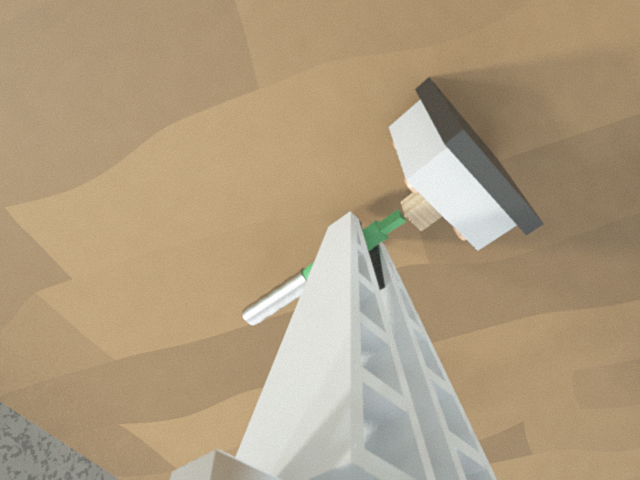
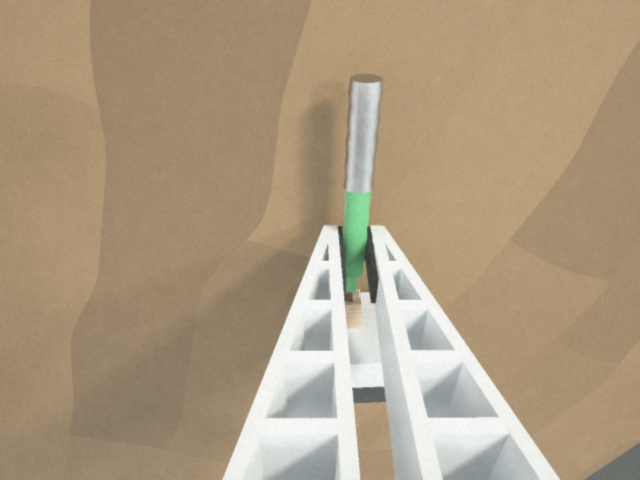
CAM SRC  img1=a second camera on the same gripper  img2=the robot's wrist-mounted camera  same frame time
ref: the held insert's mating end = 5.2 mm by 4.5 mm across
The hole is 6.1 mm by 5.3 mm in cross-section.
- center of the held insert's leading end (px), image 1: (401, 216)
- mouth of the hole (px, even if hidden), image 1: (410, 216)
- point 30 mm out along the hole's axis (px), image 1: (346, 264)
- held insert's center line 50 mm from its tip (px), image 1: (296, 285)
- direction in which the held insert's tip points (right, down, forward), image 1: [0.75, -0.52, -0.40]
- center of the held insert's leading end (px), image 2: (351, 289)
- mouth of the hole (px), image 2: (347, 297)
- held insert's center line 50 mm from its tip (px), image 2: (359, 167)
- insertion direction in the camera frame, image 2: [0.05, 0.78, 0.62]
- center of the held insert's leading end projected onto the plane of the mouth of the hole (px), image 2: (351, 293)
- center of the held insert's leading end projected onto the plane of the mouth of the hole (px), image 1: (407, 211)
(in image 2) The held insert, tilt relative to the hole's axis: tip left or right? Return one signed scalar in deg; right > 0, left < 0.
-4
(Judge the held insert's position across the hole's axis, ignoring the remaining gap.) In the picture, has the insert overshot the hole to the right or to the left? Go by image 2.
It has overshot to the right.
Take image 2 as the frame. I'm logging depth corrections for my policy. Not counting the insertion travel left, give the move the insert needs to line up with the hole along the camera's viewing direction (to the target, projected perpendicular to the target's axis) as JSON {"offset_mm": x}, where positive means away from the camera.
{"offset_mm": -2}
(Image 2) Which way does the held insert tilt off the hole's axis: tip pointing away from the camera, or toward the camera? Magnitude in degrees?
toward, 1 deg
